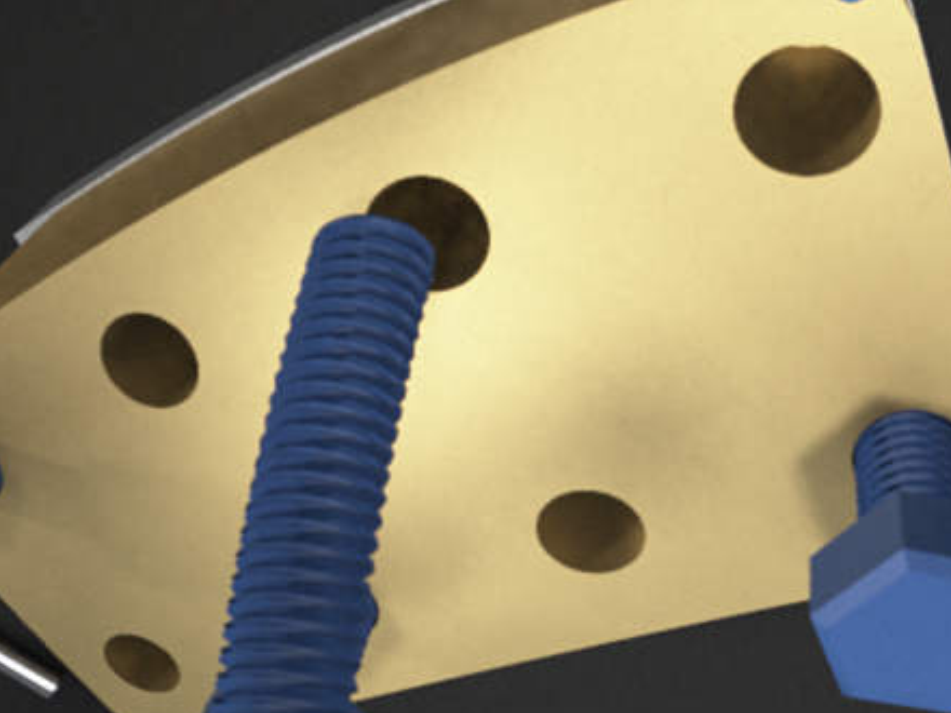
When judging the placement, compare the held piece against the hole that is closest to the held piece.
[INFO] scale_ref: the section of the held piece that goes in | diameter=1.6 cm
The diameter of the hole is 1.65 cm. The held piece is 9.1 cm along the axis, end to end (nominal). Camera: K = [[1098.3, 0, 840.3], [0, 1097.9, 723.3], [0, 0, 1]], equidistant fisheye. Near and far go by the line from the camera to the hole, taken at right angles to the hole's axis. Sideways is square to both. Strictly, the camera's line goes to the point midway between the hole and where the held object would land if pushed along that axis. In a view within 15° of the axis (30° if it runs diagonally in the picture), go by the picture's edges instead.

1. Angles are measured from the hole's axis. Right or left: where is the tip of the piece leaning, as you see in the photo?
left

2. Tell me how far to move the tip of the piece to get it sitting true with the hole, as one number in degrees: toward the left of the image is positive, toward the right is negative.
-16°

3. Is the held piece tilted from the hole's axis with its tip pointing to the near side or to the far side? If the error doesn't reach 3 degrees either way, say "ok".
Near side

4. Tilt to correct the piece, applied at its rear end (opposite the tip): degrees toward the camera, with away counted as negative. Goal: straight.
22°
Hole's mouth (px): (426, 235)
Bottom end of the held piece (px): (375, 248)
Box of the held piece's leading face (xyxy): [318, 213, 432, 281]
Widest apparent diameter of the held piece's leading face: 115 px
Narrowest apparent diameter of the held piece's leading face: 65 px
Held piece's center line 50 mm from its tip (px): (291, 648)
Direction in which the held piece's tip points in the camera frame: [0.03, -0.98, 0.20]
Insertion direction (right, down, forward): [-0.02, -0.78, 0.62]
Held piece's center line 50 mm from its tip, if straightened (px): (212, 520)
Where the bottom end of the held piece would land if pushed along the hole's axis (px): (383, 236)
